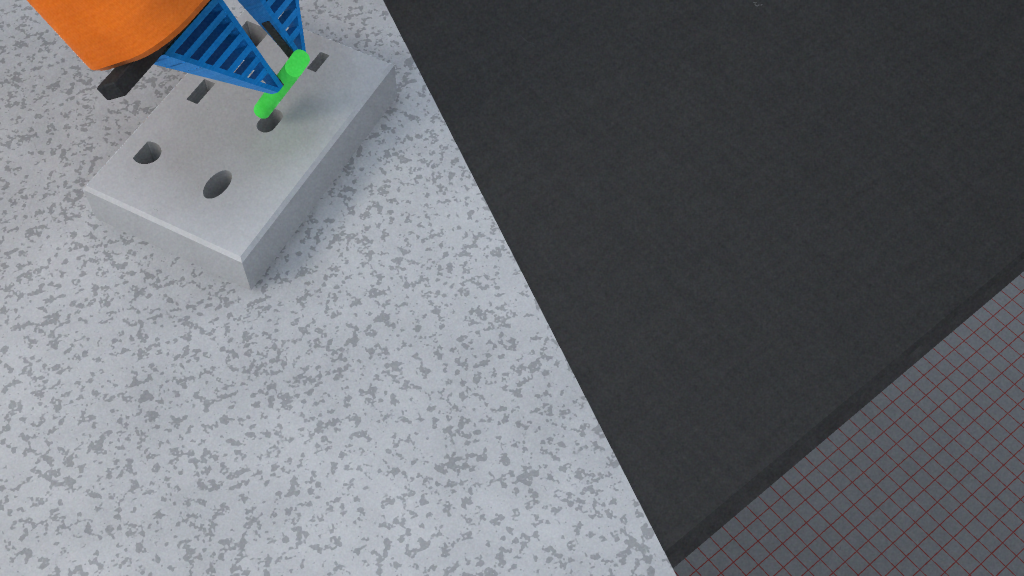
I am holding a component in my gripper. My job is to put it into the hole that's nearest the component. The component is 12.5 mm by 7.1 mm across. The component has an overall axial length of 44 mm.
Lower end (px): (265, 105)
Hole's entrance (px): (269, 120)
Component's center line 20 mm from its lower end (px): (279, 87)
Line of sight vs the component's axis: 28 degrees
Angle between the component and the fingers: 67 degrees
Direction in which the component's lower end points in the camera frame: [-0.47, 0.24, 0.85]
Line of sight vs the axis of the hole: 42 degrees
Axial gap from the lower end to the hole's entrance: 9.3 mm
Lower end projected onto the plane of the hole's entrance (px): (269, 120)
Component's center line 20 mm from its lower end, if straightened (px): (257, 72)

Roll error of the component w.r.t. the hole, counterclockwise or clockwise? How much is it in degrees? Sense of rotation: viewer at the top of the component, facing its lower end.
4 degrees counterclockwise

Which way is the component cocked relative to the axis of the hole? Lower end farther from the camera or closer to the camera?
Farther

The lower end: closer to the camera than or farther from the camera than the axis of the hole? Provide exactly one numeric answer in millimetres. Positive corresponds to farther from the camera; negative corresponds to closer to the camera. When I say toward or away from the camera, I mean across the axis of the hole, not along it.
0.2

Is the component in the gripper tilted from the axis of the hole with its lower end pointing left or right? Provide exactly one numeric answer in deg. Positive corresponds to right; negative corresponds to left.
-21

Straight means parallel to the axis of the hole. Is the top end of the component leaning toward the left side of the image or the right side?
Right side
